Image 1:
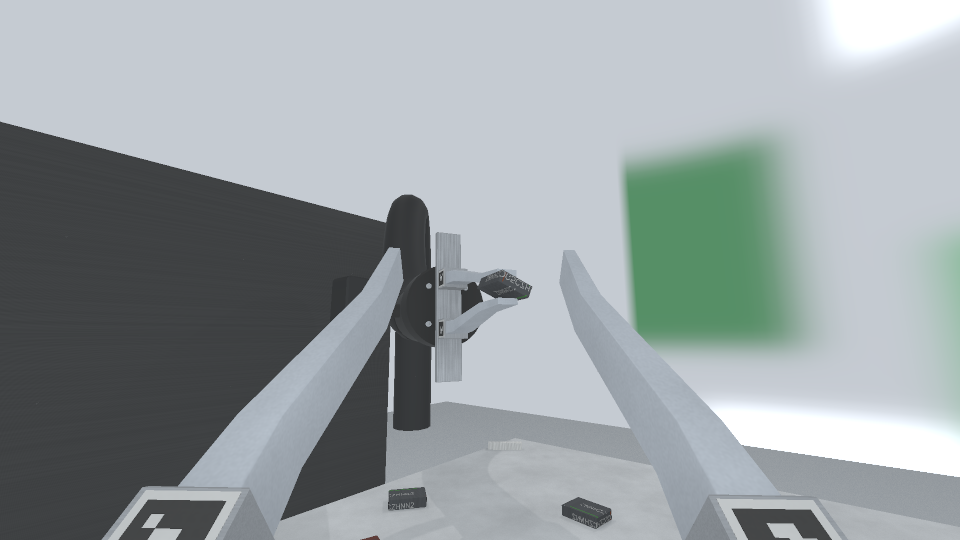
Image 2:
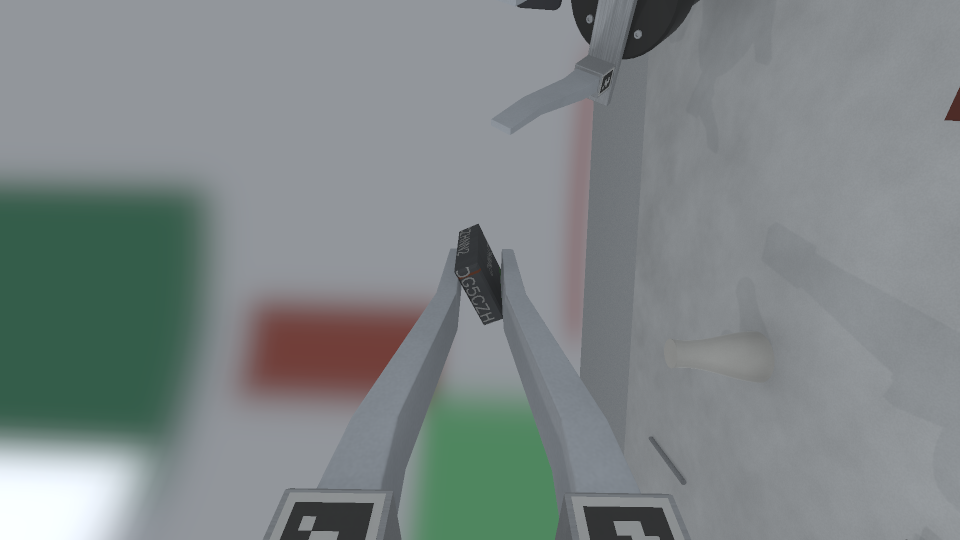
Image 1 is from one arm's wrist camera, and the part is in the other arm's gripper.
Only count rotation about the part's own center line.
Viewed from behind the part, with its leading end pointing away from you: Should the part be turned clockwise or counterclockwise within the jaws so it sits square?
clockwise
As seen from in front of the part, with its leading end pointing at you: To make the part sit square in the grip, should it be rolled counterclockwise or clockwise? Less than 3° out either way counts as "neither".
counterclockwise
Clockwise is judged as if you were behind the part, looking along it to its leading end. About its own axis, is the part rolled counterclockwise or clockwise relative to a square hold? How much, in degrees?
counterclockwise, 25°
